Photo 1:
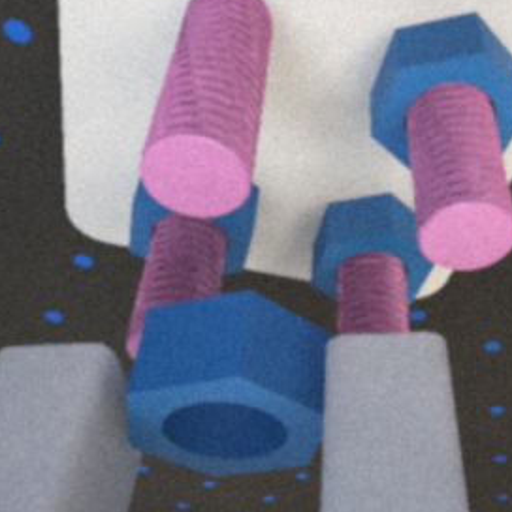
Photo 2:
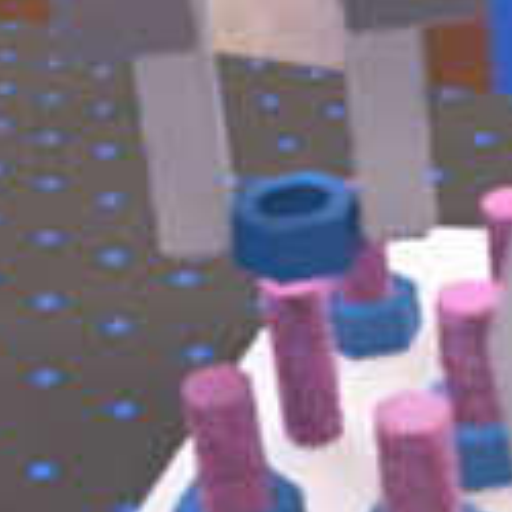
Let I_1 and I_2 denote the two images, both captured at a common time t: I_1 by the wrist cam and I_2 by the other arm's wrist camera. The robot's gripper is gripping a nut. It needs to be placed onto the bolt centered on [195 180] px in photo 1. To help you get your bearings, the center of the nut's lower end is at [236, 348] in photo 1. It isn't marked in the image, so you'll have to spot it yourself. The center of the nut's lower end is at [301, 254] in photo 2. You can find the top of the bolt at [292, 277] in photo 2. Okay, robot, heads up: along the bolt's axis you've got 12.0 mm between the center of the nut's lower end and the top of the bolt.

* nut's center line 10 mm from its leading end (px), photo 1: [225, 431]
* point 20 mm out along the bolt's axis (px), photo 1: [161, 336]
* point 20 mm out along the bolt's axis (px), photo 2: [277, 176]
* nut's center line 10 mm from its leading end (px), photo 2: [293, 201]
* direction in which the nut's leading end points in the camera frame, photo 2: [0.17, 0.93, 0.33]
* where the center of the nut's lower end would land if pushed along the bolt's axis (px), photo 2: [309, 317]
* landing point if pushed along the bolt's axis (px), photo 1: [247, 266]

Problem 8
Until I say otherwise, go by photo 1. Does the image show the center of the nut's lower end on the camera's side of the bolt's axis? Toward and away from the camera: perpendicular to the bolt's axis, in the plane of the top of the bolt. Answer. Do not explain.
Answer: no

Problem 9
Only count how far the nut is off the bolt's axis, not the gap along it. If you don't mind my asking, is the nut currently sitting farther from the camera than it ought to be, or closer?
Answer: farther

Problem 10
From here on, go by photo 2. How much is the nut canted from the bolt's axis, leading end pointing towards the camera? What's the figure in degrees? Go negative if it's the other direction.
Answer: 0

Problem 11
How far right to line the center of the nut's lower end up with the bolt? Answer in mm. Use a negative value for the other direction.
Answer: -2

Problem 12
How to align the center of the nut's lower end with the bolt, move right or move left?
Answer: left
